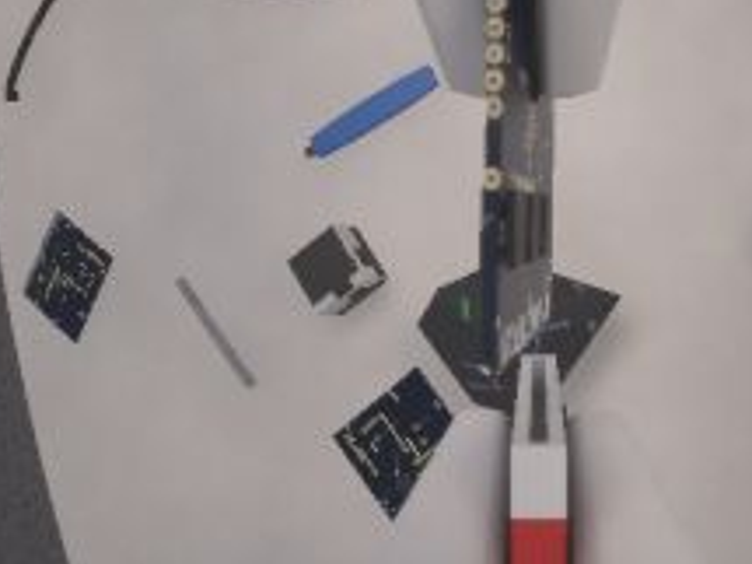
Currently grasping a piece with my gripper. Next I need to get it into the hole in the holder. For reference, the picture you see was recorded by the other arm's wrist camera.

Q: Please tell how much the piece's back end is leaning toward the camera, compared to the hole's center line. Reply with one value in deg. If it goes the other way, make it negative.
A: 0

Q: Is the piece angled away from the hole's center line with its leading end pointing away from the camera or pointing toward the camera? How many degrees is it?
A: 0°

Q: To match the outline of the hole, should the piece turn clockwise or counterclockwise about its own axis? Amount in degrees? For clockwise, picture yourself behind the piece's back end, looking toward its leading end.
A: counterclockwise, 6°

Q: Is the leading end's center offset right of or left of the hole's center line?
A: left

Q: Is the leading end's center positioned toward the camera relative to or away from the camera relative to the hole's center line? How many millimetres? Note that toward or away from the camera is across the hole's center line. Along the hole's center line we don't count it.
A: Can't tell exactly from this view: probably between 0 mm and 10 mm away. I'd look again from closer, or from another side.

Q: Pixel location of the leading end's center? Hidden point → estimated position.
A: x=523, y=340

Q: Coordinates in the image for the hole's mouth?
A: x=538, y=390

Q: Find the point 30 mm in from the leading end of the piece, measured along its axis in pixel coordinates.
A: x=528, y=96

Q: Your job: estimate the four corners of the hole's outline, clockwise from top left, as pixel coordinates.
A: x=532, y=358, x=545, y=358, x=549, y=442, x=528, y=442

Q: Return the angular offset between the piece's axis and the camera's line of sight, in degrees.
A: 82°

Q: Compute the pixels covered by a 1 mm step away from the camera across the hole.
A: 1.5

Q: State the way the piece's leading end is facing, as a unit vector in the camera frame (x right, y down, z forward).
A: [-0.02, 1.00, -0.07]

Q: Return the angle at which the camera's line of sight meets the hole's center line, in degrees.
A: 79°

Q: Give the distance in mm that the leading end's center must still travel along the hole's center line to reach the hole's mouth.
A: 6 mm

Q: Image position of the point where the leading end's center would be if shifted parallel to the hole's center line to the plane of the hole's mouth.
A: x=523, y=387

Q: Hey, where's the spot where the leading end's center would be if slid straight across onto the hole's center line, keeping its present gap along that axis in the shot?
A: x=538, y=343

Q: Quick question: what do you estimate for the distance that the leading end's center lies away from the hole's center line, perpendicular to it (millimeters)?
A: 3 mm
